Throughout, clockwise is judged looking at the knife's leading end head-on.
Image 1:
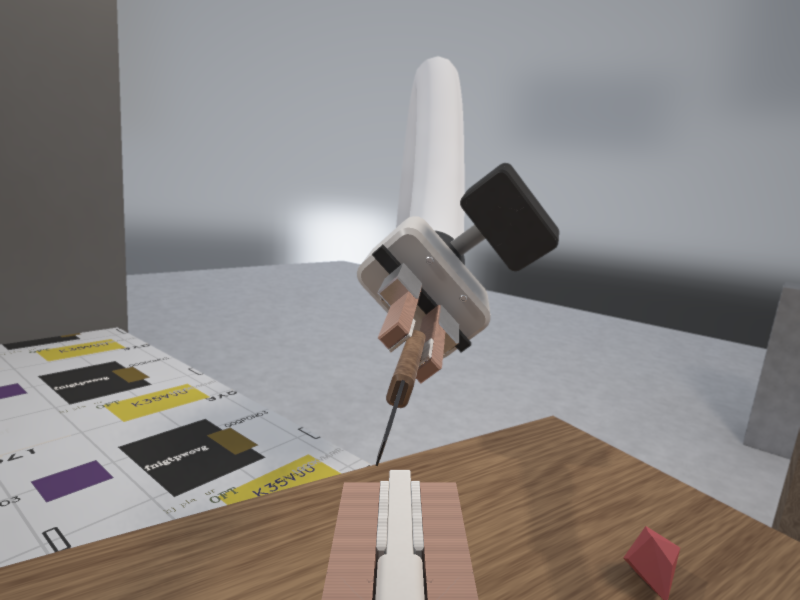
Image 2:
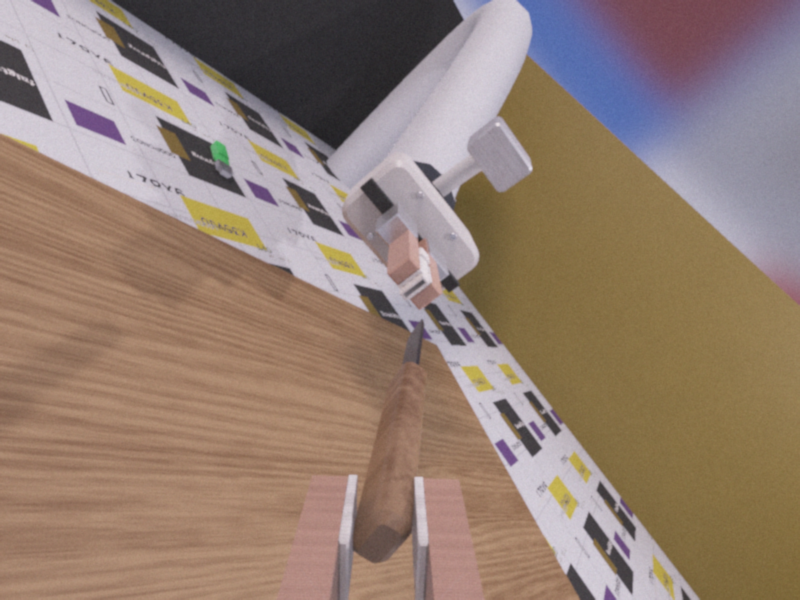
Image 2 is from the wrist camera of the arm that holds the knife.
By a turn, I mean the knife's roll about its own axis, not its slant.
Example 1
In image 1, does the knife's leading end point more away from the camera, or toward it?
Toward
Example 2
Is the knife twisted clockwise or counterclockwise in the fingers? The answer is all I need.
Counterclockwise
